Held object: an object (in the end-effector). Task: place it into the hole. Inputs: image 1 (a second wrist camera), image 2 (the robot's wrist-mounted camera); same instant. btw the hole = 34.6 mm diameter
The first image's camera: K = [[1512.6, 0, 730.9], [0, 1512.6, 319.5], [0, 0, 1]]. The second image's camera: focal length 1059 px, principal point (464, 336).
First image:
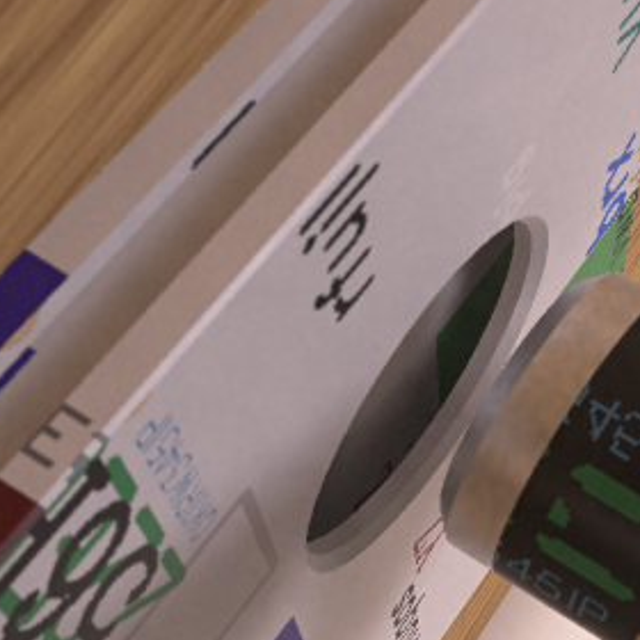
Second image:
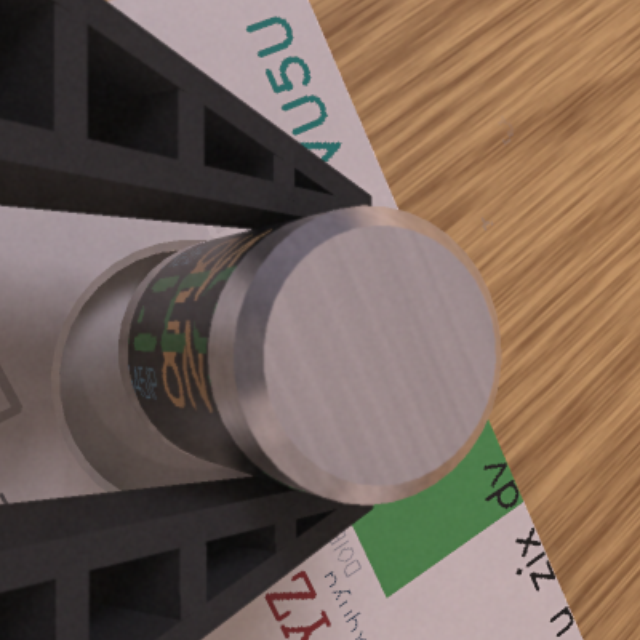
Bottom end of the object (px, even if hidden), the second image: (225, 350)
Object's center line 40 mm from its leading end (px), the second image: (364, 354)
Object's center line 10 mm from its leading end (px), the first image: (614, 455)
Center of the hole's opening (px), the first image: (435, 394)
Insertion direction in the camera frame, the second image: [-0.52, 0.01, 0.85]
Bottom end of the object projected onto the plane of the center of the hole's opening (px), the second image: (208, 350)
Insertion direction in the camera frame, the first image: [-0.86, -0.51, 0.10]
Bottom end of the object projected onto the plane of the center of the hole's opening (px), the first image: (454, 356)
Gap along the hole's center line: 6.8 mm
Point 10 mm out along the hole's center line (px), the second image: (222, 380)

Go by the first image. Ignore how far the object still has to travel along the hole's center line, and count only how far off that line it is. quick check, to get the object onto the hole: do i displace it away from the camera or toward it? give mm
away from the camera, 1.6 mm

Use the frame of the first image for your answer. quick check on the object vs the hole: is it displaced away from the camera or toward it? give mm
toward the camera, 1.6 mm
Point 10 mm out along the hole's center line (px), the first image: (529, 452)

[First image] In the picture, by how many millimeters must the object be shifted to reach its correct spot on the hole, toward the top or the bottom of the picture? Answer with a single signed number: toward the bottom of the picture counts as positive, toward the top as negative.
+3.7 mm

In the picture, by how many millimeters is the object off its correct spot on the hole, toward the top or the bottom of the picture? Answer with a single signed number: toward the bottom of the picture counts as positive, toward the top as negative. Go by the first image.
-3.7 mm
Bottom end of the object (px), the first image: (518, 395)
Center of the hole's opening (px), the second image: (198, 378)

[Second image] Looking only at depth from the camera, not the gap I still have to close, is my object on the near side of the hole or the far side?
It's on the far side.

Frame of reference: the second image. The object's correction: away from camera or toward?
Toward the camera.
